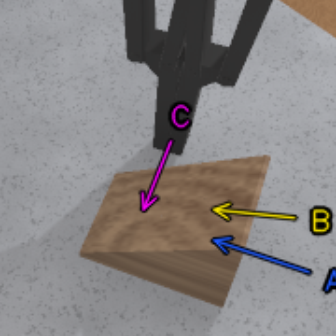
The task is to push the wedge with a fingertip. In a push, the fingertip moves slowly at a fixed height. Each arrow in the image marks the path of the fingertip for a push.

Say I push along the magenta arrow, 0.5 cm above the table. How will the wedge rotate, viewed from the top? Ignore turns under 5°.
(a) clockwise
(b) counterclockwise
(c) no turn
b
